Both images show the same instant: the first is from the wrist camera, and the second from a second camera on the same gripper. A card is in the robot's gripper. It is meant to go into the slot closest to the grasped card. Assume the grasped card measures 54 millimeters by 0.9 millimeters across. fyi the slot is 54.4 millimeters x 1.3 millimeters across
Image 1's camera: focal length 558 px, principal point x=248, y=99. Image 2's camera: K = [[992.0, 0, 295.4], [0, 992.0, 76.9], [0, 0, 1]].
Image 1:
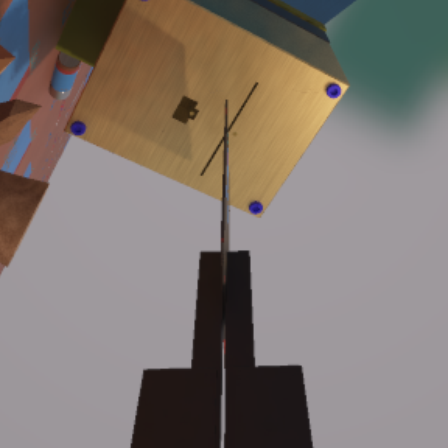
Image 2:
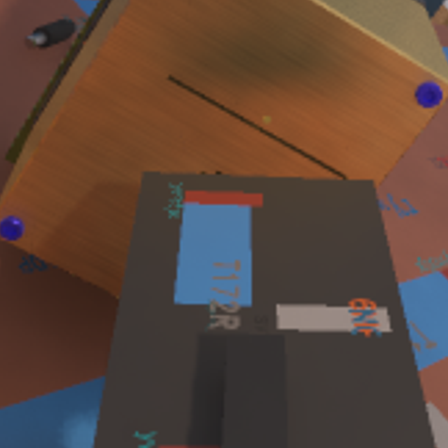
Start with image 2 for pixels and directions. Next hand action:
Roll the card 29.3° clockwise, as seen from its tail end. Then guide it straight in.
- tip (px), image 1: x=227, y=157
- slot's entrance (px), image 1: x=228, y=130
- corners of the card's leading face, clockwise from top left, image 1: x=225, y=102, x=227, y=102, x=229, y=207, x=227, y=207
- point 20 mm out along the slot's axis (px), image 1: x=228, y=152
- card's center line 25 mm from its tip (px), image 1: x=227, y=192
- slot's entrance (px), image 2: x=260, y=129
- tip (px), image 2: x=259, y=177
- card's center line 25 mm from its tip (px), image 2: x=260, y=237
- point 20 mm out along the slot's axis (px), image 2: x=259, y=167
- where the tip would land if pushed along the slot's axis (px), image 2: x=259, y=129
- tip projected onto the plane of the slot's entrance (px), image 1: x=228, y=130
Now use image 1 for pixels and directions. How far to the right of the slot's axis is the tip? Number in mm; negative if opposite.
-0.1
